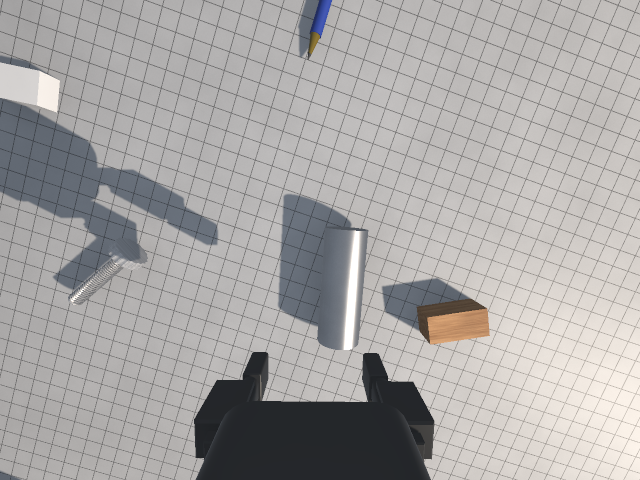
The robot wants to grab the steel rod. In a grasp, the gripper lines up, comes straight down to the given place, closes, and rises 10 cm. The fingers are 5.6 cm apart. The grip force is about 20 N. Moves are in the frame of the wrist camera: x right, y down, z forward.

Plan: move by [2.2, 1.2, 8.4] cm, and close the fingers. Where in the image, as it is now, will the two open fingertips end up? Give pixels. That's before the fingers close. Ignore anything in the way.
[310, 337] and [373, 338]

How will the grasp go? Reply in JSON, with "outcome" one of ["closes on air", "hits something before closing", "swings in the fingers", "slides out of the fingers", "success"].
{"outcome": "swings in the fingers"}

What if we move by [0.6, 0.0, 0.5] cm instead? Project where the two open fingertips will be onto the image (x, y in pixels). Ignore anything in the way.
[280, 361] and [371, 362]

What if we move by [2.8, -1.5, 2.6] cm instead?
[315, 327] and [396, 328]

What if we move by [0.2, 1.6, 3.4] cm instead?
[279, 366] and [358, 367]

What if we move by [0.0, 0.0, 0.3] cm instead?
[268, 363] and [360, 364]

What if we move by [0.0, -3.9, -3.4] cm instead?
[255, 314] and [373, 316]

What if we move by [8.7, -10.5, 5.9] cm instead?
[390, 202] and [460, 203]

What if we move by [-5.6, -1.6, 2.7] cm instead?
[194, 324] and [275, 325]

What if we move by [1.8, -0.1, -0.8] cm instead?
[297, 369] and [396, 370]
